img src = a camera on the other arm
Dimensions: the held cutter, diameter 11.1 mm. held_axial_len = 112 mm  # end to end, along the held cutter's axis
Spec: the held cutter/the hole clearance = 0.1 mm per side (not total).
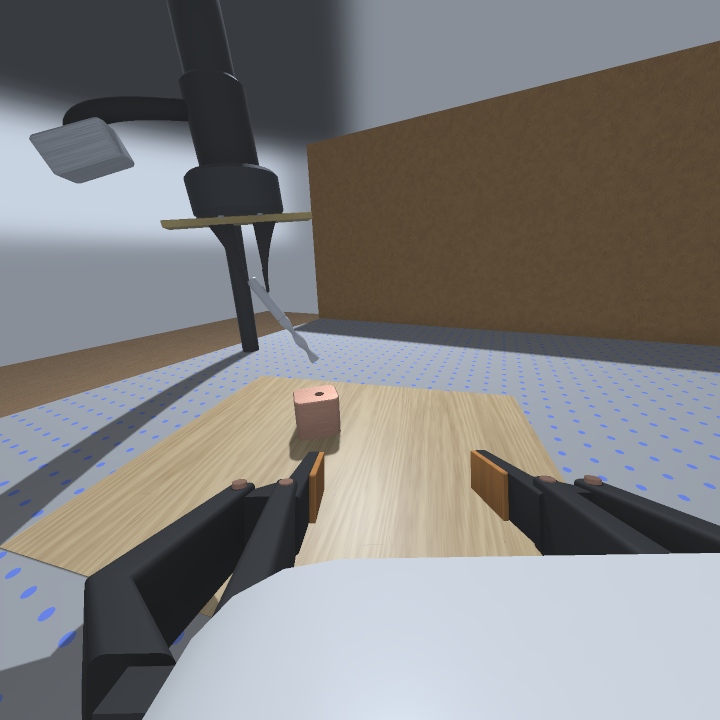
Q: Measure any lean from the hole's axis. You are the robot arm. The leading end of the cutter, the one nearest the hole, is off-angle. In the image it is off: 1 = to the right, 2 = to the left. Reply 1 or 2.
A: 1
